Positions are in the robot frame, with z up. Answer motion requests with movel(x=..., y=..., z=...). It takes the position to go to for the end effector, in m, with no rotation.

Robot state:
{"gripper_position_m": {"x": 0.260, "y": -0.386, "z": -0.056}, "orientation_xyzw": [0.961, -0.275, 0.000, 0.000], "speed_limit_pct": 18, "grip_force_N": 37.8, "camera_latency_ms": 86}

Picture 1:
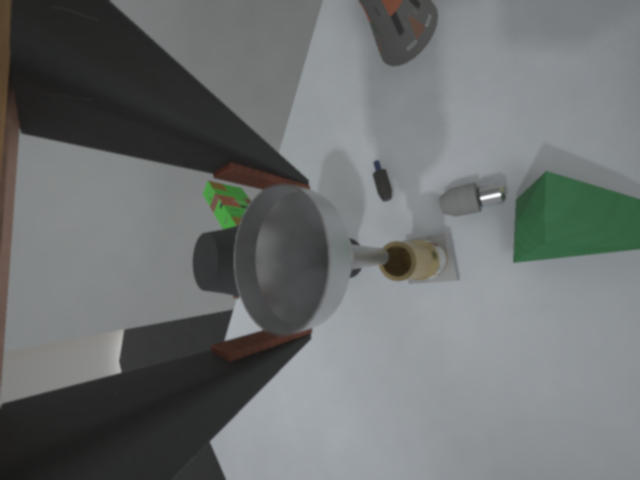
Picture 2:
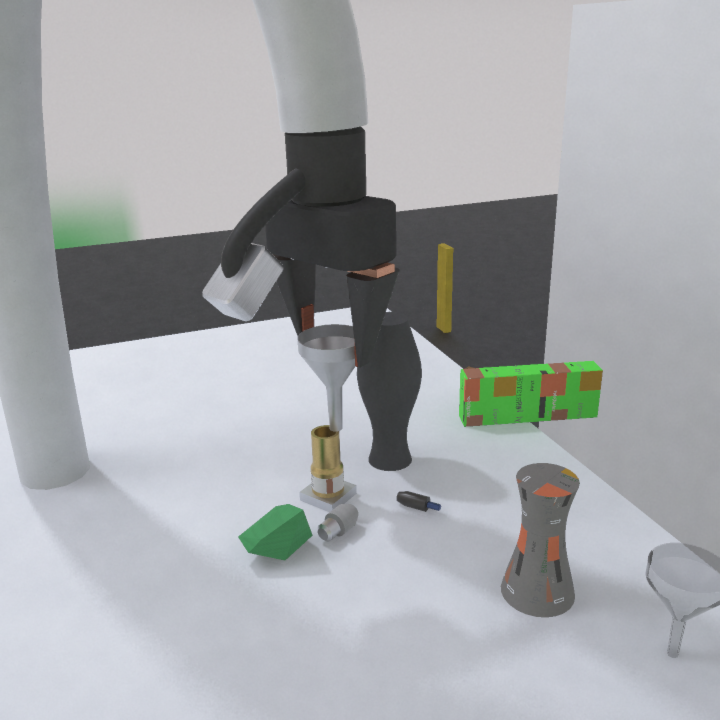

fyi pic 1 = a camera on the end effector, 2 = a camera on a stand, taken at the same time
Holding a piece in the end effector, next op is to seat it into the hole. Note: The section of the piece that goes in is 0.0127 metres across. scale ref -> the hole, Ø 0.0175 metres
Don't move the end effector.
movel(x=0.260, y=-0.386, z=-0.056)
